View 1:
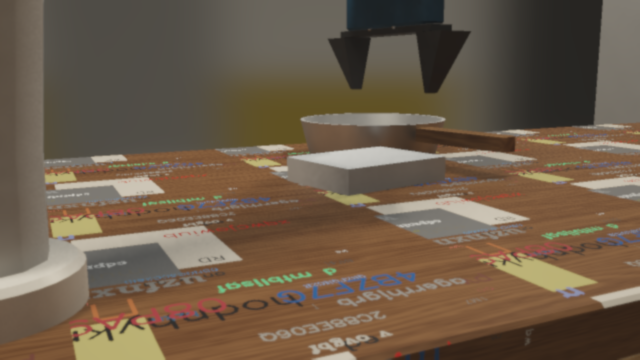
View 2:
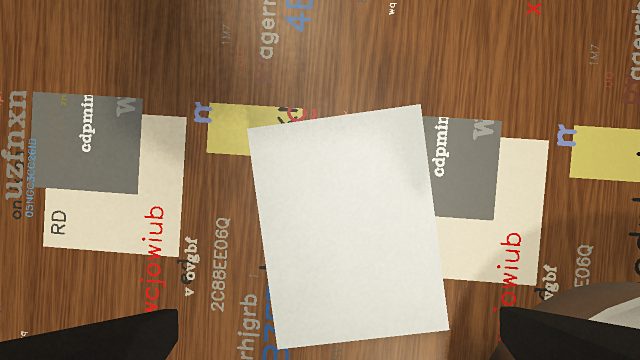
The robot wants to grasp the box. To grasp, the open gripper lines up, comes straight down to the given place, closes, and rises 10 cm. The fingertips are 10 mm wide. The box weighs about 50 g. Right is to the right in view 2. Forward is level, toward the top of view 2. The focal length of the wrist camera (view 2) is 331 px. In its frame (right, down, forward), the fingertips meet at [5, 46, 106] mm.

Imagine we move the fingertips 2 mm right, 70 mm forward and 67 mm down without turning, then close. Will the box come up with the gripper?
Yes

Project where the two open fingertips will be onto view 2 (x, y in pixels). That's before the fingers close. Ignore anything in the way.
[239, 132] and [438, 126]
